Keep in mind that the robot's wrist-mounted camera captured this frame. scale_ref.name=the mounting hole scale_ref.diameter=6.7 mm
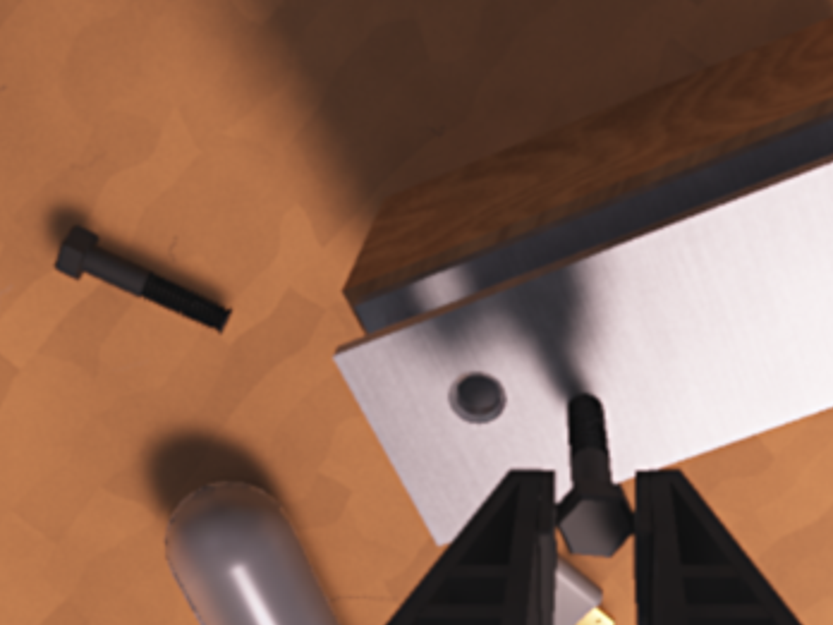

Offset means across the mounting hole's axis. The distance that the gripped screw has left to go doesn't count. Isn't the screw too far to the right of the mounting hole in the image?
Yes
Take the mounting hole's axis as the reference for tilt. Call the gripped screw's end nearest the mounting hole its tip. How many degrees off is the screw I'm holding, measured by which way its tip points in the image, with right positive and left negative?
-3°
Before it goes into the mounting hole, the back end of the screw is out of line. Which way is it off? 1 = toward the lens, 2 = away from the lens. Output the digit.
2
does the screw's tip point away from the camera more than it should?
no
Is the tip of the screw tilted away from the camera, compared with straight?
No
